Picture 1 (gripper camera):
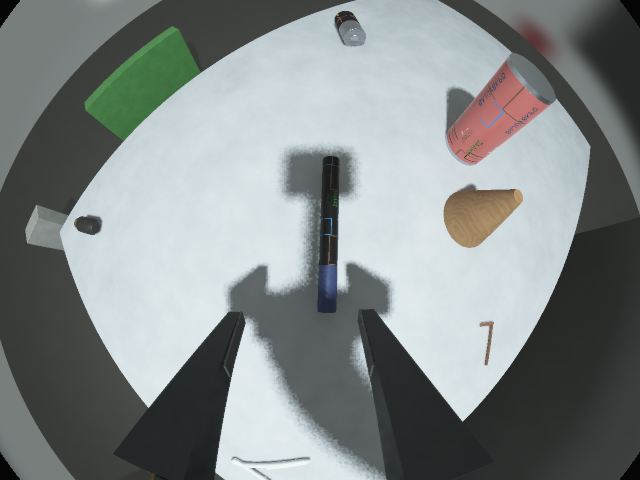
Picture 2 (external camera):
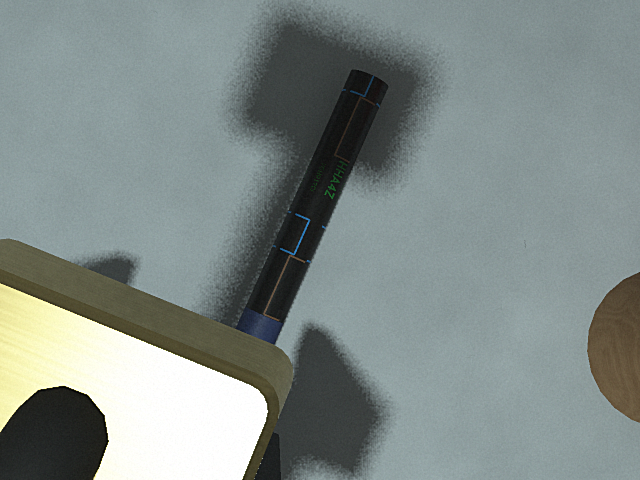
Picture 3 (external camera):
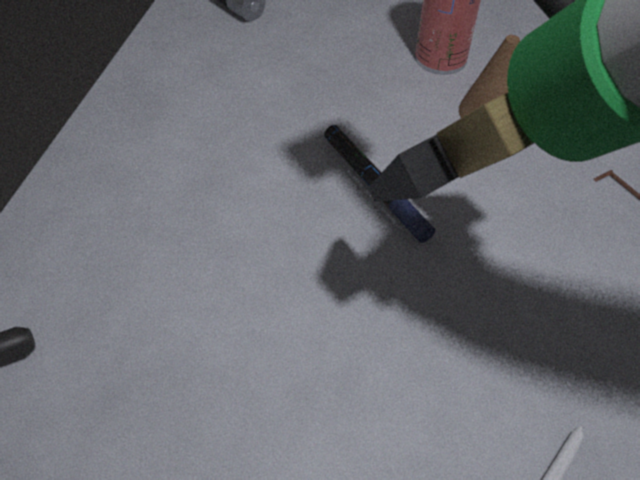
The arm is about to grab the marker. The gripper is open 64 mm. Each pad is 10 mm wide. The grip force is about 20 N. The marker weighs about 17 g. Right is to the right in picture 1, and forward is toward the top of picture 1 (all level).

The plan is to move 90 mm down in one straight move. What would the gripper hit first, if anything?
The table

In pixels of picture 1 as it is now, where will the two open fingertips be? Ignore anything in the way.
(272, 301) and (341, 299)

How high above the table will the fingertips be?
-8 mm

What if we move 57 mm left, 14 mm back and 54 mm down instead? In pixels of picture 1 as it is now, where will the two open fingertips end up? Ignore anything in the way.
(200, 317) and (272, 321)

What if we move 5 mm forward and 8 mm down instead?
(247, 306) and (356, 304)
